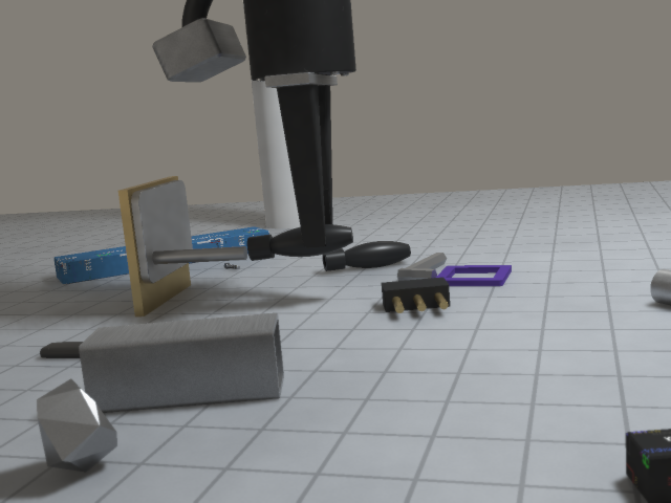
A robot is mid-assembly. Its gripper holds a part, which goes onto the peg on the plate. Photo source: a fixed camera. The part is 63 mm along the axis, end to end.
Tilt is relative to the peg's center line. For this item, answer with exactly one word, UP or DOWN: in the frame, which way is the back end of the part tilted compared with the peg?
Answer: UP
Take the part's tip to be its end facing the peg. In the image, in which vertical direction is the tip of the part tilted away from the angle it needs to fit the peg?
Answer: Down
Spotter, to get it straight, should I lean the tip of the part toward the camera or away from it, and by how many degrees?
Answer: Away from the camera, 3.8°
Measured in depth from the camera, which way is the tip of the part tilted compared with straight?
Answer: Toward the camera
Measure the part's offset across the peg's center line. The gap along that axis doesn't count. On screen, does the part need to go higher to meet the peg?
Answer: No
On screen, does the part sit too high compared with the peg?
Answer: Yes
